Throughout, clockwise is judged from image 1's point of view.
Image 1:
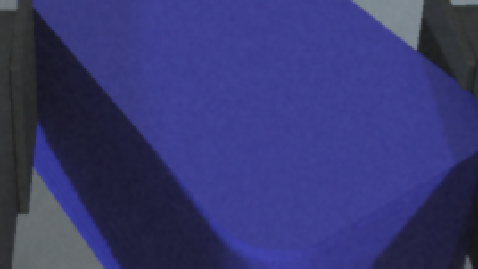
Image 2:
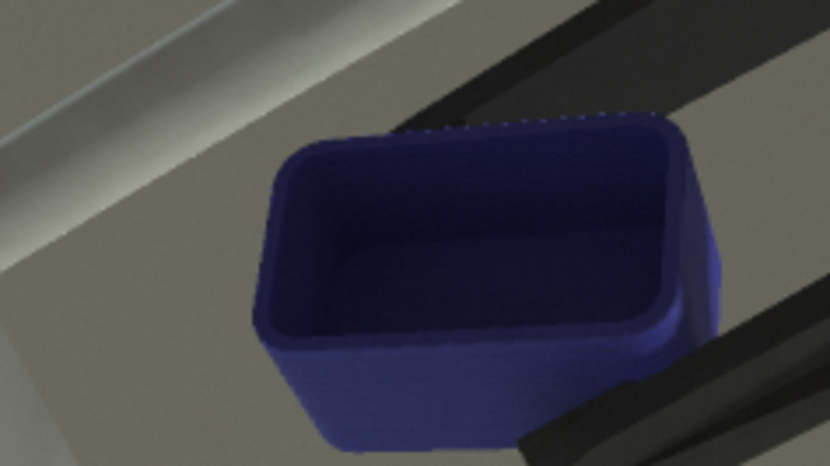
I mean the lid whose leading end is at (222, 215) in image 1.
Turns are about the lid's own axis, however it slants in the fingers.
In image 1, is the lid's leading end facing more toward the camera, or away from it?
Away
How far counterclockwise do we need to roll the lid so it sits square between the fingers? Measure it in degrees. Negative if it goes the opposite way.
-31
